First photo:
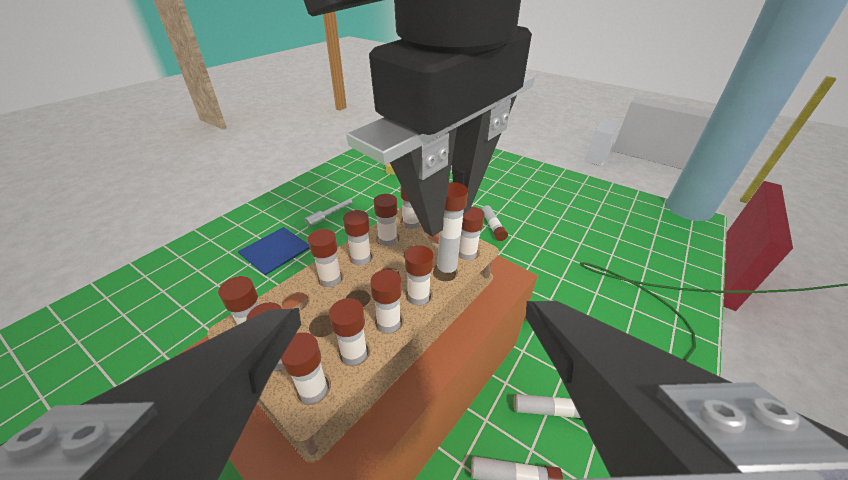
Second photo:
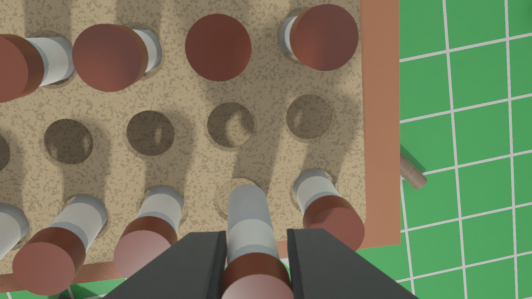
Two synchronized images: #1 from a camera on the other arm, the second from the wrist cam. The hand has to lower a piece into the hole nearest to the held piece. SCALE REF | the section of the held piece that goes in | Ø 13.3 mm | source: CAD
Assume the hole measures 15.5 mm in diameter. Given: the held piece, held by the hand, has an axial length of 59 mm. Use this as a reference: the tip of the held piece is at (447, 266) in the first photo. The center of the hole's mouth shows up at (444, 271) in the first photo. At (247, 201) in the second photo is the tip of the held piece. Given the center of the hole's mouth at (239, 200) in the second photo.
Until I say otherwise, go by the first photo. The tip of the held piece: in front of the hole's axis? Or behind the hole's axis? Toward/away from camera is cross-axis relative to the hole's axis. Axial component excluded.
behind
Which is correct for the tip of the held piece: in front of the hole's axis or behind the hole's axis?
behind
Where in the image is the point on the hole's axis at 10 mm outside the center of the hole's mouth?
(445, 260)
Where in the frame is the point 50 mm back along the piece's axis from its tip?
(452, 203)
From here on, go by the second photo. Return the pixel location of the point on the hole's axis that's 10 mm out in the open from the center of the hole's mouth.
(239, 211)
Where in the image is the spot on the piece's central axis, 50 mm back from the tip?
(255, 282)
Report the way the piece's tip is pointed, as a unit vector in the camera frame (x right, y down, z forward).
[-0.09, -0.26, 0.96]
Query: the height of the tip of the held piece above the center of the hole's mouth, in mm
2.5 mm
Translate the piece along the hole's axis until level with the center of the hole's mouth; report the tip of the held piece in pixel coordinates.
(247, 198)
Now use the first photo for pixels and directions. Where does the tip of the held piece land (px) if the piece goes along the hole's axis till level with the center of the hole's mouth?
(446, 269)
